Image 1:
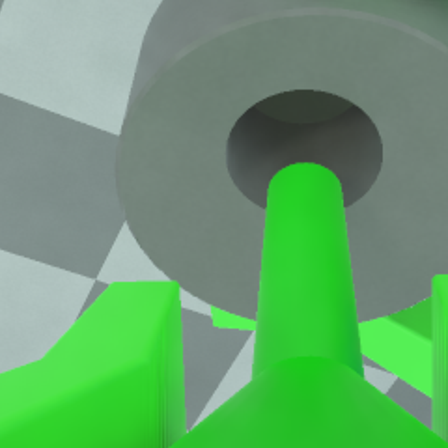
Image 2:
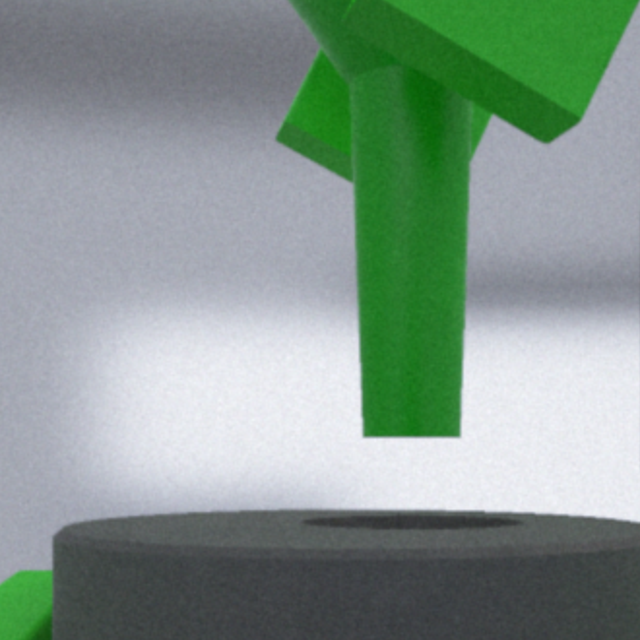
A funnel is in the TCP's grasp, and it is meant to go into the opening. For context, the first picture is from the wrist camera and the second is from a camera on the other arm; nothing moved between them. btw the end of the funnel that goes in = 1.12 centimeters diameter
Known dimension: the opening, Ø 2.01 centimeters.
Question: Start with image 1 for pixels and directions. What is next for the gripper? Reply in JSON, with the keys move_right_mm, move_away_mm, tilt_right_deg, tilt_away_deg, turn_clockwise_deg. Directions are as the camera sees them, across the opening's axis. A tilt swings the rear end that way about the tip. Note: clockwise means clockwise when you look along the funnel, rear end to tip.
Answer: {"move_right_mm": 0.0, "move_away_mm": 0.0, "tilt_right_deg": 0, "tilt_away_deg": 0, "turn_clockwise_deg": 0}

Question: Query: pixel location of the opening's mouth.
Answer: (304, 156)

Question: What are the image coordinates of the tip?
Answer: (304, 192)

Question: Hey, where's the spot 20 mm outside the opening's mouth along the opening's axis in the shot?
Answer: (306, 261)

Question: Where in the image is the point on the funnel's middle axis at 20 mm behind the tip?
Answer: (306, 308)

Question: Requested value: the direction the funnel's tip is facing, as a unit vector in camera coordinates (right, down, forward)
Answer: [0.00, -0.56, 0.83]

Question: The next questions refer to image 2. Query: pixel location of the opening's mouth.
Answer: (411, 521)

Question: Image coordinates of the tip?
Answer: (411, 438)

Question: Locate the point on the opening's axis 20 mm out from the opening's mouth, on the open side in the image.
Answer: (411, 300)

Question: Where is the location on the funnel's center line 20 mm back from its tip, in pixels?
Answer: (411, 217)

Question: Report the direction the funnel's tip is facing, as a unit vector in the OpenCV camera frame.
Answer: [0.00, 1.00, -0.02]

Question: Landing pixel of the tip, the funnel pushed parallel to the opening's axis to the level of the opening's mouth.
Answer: (411, 521)

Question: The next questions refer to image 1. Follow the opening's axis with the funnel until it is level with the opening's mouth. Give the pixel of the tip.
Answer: (304, 156)

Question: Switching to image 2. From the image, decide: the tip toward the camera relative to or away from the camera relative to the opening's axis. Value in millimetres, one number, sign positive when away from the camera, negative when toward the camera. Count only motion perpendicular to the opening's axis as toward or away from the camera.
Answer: 0.0

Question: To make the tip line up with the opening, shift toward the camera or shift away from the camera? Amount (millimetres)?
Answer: 0.0 mm
